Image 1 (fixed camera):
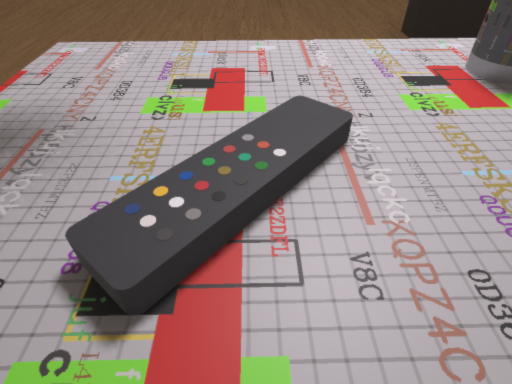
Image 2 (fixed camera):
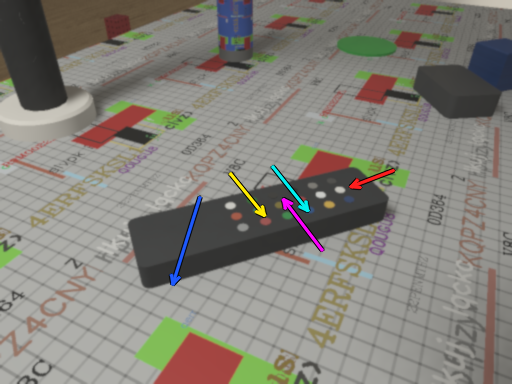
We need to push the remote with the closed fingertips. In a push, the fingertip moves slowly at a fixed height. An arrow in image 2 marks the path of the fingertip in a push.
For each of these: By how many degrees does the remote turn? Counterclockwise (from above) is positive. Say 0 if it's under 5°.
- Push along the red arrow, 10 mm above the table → 0
